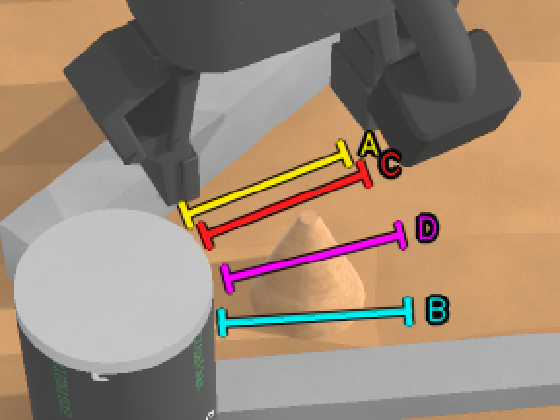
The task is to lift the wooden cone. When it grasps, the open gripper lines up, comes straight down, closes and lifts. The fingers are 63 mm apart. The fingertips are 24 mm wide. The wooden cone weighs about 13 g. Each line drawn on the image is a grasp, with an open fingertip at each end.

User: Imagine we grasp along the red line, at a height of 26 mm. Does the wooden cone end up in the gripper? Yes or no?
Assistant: No
